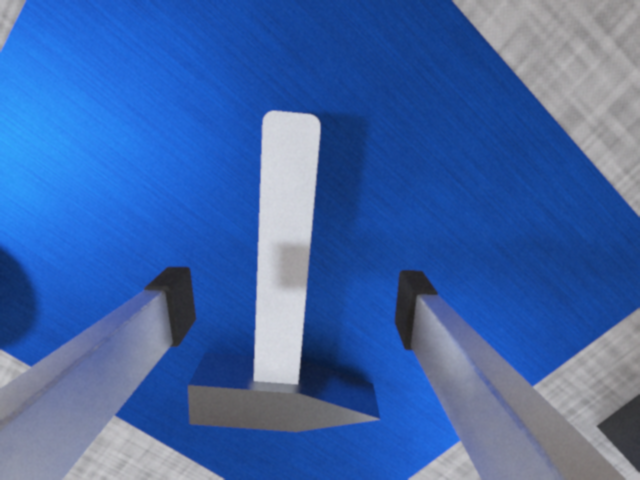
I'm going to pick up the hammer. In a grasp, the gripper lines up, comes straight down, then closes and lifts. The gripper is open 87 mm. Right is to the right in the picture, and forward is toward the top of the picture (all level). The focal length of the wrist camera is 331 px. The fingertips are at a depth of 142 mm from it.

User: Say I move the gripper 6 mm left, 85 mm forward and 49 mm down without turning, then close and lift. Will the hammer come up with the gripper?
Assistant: No.

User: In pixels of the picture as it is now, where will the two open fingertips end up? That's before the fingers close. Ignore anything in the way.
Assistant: (196, 90) and (375, 93)

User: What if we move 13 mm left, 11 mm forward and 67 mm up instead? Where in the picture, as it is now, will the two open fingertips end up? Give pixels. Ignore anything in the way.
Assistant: (25, 391) and (408, 397)

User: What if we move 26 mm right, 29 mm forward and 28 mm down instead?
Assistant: (261, 211) and (442, 214)

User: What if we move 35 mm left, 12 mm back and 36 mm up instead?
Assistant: (55, 375) and (312, 379)

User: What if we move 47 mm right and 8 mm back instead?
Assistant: (302, 310) and (501, 314)
